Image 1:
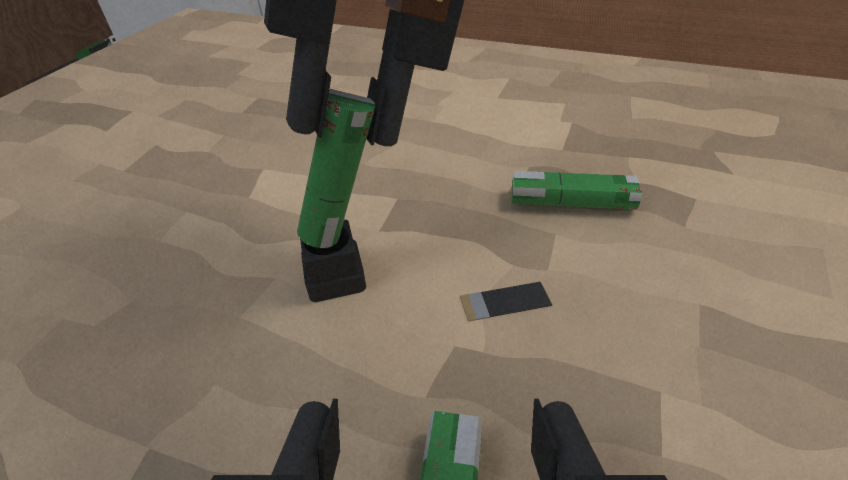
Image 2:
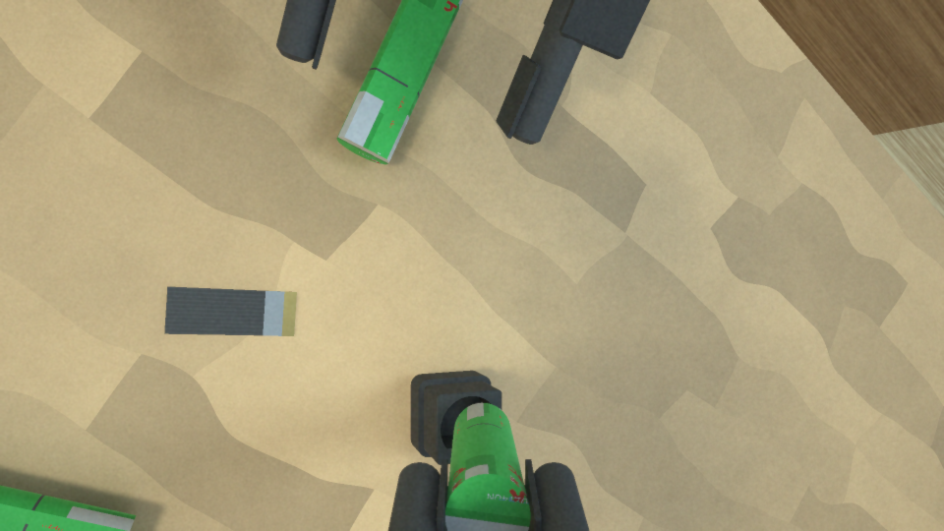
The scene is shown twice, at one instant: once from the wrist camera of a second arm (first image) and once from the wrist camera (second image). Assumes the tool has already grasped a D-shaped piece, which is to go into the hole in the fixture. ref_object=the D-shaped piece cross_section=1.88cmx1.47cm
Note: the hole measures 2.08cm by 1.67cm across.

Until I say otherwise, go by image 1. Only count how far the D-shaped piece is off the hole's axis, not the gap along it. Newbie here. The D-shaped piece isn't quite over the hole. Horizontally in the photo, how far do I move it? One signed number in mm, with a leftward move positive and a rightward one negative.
-3.0 mm
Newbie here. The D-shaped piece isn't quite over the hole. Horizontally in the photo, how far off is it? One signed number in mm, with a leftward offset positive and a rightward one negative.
+3.0 mm
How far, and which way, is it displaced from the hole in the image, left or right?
3.0 mm left
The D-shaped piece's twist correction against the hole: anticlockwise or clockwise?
The twist correction is anticlockwise.
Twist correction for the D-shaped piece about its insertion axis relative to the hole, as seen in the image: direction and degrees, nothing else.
counterclockwise 8°
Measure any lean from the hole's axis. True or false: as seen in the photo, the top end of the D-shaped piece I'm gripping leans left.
False
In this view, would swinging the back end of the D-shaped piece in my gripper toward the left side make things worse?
No
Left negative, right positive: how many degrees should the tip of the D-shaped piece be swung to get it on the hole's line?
21°
